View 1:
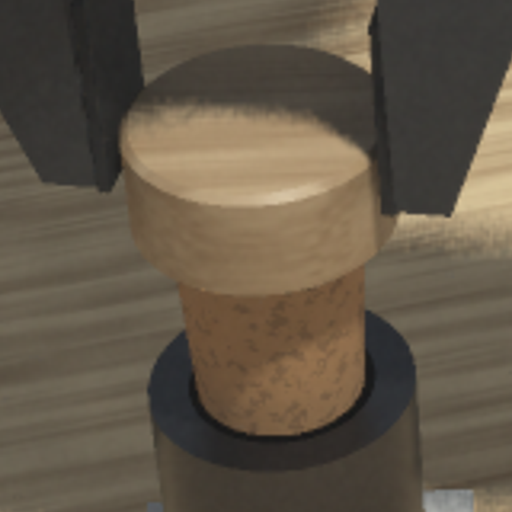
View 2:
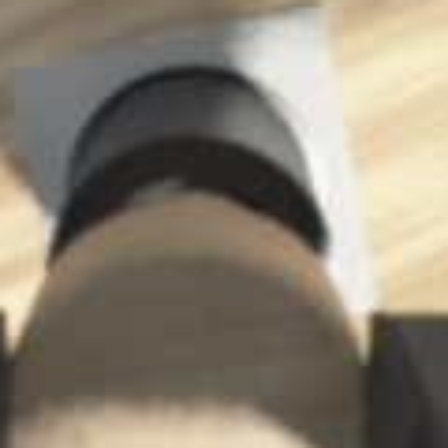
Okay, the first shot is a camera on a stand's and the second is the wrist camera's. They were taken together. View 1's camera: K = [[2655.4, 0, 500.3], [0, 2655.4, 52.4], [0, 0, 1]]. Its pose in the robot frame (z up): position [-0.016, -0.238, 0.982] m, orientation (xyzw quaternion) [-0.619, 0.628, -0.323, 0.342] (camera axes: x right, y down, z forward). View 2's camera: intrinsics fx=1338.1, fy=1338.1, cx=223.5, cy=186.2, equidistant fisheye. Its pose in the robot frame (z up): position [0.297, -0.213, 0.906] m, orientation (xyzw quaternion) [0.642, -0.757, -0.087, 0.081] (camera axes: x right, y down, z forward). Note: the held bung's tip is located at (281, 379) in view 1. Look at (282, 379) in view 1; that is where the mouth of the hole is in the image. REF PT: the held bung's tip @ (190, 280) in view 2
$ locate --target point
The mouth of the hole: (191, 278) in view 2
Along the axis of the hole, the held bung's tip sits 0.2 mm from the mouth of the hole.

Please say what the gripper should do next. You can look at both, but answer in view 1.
It's lined up and straight, so slide it straight in.
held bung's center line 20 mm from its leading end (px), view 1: (270, 259)
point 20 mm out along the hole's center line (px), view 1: (270, 259)
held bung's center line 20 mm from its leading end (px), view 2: (188, 338)
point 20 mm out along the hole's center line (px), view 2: (188, 336)
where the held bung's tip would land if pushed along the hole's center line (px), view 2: (190, 280)
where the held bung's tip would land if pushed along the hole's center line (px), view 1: (281, 380)
